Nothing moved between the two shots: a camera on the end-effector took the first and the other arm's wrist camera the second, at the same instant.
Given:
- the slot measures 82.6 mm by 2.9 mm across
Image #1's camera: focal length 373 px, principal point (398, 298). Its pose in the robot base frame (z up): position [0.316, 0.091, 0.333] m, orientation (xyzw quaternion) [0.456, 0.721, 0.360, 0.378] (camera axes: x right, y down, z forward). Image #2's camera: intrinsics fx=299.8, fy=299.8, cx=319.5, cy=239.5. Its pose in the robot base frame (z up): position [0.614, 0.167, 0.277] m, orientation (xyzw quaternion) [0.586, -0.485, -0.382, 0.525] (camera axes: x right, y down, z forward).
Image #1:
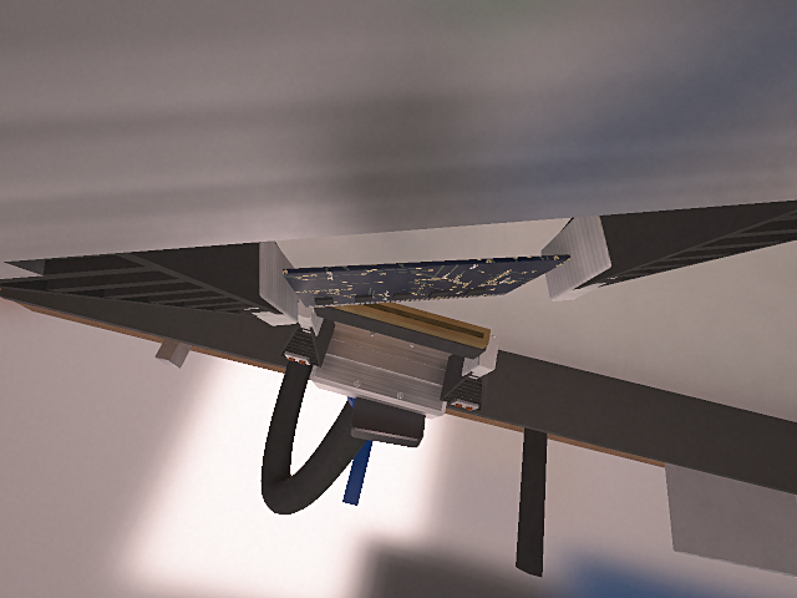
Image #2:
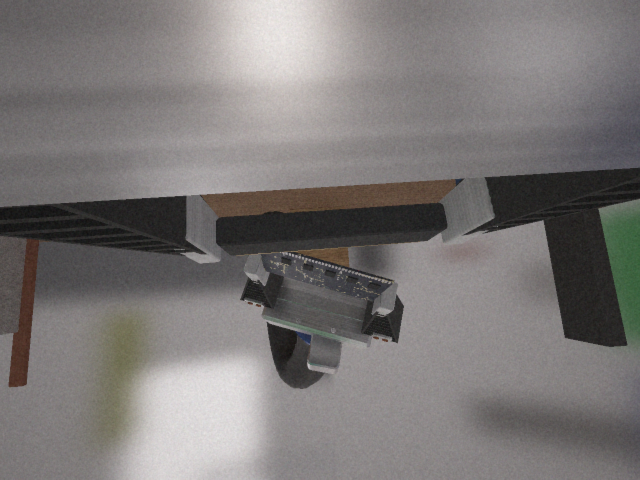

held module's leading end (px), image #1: (408, 299)
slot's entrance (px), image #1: (402, 313)
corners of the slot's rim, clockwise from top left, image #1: (323, 288), (483, 332), (482, 338), (321, 294)
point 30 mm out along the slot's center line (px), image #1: (410, 290)
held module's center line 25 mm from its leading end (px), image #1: (418, 285)
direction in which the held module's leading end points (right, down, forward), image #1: [-0.12, 0.20, 0.97]
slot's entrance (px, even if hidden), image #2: (329, 239)
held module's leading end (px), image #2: (325, 262)
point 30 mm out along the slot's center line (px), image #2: (325, 253)
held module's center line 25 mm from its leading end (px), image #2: (321, 274)
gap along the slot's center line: 31.7 mm
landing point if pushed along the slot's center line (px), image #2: (330, 249)
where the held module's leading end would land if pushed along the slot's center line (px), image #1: (400, 322)
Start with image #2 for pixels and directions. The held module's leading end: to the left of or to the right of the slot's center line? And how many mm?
0.5 mm right
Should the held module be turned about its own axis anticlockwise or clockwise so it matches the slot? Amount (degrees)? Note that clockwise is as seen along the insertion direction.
21 deg clockwise
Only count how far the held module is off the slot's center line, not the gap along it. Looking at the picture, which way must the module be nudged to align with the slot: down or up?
Up
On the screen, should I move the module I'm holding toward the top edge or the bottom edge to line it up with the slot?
top
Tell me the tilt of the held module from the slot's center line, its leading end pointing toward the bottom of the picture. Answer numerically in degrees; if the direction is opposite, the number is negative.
-9
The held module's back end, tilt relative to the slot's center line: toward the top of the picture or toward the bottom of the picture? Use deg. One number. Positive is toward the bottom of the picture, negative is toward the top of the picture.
9
